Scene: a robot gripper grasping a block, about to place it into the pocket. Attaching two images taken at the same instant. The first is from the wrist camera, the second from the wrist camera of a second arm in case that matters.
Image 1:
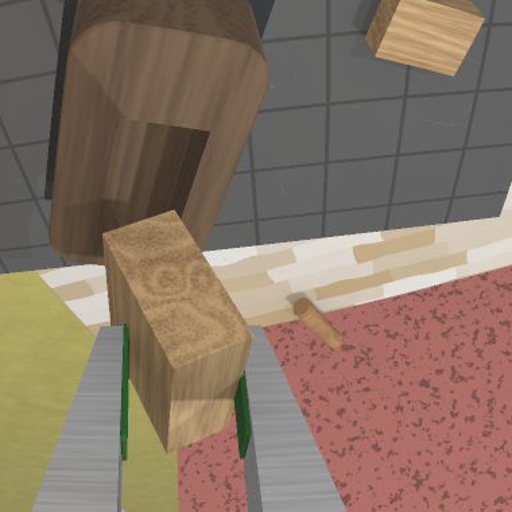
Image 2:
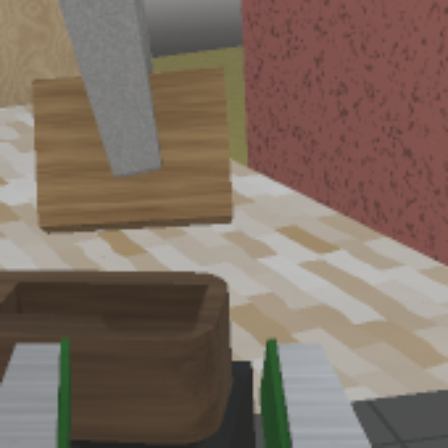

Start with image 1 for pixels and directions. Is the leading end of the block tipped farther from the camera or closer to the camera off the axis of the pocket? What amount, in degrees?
1° farther
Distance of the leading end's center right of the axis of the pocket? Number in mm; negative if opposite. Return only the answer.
-1
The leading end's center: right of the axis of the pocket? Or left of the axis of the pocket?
left
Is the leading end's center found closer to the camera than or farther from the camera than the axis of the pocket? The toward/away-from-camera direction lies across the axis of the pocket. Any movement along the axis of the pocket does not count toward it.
farther
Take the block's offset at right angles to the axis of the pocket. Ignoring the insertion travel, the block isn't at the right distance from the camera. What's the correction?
Bring it closer to the camera.
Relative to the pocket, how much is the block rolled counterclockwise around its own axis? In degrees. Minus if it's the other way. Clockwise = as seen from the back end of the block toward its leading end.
10
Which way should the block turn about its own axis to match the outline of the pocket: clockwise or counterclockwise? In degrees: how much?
10° clockwise
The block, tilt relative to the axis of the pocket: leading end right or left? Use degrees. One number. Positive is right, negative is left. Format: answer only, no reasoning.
-24
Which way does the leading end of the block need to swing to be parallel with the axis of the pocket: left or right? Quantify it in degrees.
24° right
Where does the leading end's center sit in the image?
(139, 282)
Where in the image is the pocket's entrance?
(144, 199)
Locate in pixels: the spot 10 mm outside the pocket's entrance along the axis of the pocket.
(144, 229)
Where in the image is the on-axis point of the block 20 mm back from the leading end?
(174, 346)
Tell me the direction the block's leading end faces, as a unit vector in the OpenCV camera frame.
[-0.41, -0.70, 0.58]
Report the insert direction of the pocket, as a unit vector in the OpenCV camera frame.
[0.00, -0.77, 0.63]
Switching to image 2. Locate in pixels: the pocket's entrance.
(102, 298)
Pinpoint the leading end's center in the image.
(137, 225)
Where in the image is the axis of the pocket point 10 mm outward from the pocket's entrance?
(99, 261)
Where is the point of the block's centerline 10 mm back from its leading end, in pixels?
(134, 185)
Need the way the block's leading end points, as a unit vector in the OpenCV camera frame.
[0.05, 0.99, -0.14]
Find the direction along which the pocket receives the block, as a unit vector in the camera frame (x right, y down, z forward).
[0.07, 0.96, 0.27]
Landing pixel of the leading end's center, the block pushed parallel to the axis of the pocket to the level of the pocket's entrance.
(142, 298)
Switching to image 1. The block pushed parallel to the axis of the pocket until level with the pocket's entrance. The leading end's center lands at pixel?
(140, 224)
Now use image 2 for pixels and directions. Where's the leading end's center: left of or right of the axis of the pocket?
right
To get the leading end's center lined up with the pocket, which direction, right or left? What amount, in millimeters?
10 mm left
